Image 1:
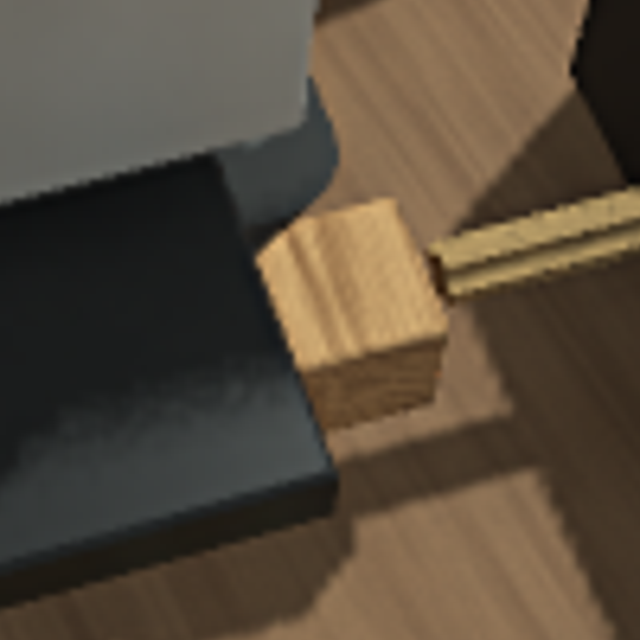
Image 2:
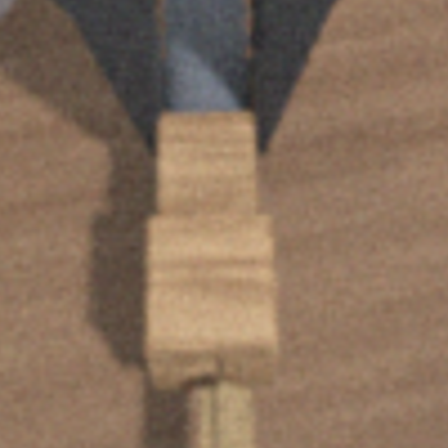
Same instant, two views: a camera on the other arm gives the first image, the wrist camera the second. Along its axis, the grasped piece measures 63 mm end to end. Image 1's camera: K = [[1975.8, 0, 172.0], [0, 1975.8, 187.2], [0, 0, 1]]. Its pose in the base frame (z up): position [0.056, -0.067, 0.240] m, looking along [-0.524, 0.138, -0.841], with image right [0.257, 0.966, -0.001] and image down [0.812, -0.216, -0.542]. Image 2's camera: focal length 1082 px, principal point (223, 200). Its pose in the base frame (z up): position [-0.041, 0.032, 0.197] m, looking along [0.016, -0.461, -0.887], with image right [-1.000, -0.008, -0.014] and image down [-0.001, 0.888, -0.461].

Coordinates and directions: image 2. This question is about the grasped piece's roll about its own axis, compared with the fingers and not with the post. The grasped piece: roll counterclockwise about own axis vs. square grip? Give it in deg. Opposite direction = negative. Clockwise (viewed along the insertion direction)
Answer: 0
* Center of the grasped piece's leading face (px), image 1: (412, 301)
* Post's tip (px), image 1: (438, 275)
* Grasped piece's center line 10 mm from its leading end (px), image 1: (324, 325)
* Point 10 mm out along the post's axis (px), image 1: (349, 298)
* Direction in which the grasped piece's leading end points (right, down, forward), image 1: [0.96, -0.24, 0.16]
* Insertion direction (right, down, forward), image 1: [0.96, -0.24, 0.16]
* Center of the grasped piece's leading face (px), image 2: (212, 369)
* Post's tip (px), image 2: (226, 390)
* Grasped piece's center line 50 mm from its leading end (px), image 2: (206, 64)
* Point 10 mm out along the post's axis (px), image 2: (224, 320)
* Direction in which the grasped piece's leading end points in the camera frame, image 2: [0.03, 0.89, -0.46]
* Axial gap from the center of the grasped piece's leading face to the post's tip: 3.4 mm
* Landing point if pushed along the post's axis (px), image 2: (213, 393)
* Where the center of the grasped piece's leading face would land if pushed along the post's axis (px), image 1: (442, 293)
